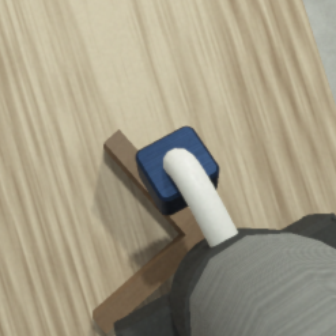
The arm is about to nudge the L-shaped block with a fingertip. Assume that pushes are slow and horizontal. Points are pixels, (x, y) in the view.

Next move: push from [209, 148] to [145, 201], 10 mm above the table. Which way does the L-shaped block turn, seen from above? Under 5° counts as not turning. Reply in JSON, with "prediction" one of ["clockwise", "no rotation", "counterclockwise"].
{"prediction": "counterclockwise"}
